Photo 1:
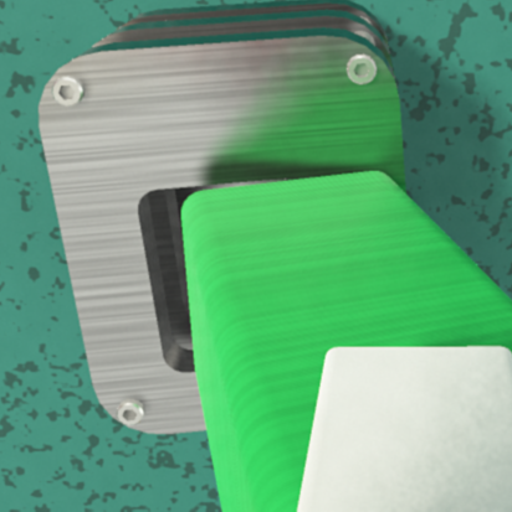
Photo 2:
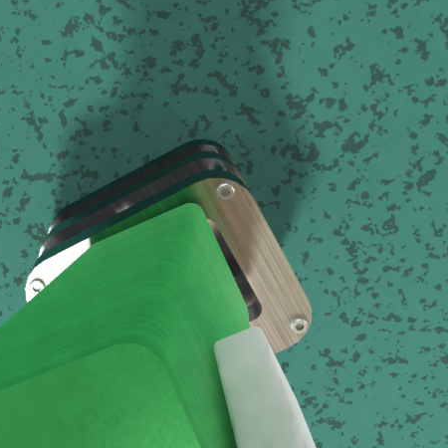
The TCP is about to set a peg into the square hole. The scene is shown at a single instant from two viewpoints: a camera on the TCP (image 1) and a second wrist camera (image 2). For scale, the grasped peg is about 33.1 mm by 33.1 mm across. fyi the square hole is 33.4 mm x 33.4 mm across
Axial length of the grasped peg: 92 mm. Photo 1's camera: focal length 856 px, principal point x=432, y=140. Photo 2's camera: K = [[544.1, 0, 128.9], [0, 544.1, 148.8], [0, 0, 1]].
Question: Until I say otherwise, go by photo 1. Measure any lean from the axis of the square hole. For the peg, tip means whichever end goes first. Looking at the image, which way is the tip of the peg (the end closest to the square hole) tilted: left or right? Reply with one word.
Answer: left
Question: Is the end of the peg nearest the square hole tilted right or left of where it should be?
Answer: left
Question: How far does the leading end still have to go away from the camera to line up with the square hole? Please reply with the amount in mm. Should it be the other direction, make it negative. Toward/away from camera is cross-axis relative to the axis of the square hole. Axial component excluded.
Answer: +3.4
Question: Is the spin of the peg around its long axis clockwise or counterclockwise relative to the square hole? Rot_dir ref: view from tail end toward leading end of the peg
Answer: Clockwise
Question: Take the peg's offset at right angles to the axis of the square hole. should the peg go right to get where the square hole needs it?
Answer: no
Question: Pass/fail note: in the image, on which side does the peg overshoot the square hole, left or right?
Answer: Right
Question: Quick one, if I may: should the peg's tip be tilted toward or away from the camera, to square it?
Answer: Toward
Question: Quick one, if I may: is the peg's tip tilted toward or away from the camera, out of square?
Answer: Away
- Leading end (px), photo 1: x=295, y=278
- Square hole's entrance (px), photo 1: x=254, y=277
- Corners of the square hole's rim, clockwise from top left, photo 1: x=134, y=191, x=346, y=173, x=363, y=355, x=166, y=374
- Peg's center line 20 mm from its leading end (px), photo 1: x=324, y=337
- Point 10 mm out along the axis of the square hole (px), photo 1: x=246, y=306
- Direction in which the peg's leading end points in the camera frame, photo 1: [-0.35, -0.26, 0.90]
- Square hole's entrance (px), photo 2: x=183, y=292
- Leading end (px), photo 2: x=165, y=282
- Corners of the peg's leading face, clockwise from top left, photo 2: x=83, y=248, x=197, y=198, x=252, y=317, x=135, y=363
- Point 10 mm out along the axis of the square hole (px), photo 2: x=185, y=312
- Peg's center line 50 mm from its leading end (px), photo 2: x=134, y=364
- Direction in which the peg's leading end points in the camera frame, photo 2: [0.17, -0.04, 0.98]
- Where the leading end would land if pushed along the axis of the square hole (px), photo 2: x=165, y=273
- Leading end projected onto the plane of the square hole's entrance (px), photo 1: x=297, y=265
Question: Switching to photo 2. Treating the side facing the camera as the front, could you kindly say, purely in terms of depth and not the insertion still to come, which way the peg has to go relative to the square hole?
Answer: Toward the back
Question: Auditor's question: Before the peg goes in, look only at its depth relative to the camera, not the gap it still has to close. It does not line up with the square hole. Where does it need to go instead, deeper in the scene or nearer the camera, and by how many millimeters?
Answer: Deeper in the scene, 6.1 mm
